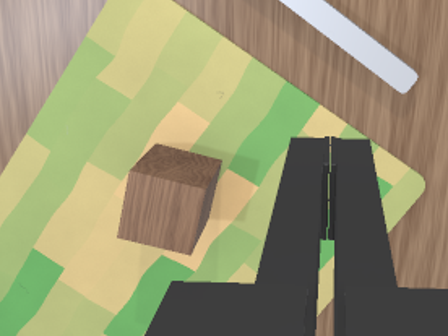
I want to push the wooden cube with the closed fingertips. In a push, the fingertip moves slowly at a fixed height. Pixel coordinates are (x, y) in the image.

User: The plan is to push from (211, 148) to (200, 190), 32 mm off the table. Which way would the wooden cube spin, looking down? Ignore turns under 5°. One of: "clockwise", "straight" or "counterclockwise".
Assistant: clockwise
